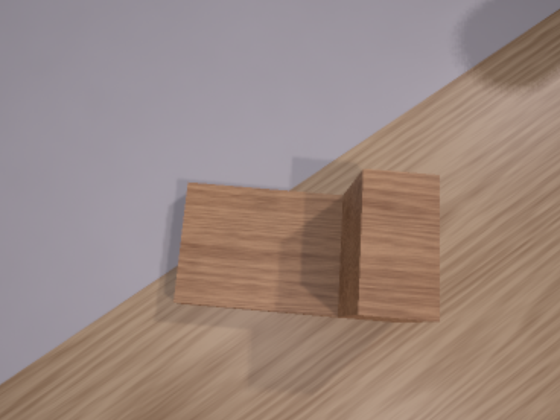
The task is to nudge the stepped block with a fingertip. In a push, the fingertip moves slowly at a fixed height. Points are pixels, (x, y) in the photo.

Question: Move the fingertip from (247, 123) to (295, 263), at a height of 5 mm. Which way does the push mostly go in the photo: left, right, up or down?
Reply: down

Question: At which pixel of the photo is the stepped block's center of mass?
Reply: (330, 251)

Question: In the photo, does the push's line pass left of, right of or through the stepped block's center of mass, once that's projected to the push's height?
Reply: Left of it

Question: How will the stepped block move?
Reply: It slides, and turns counterclockwise by about 40° (seen from above).
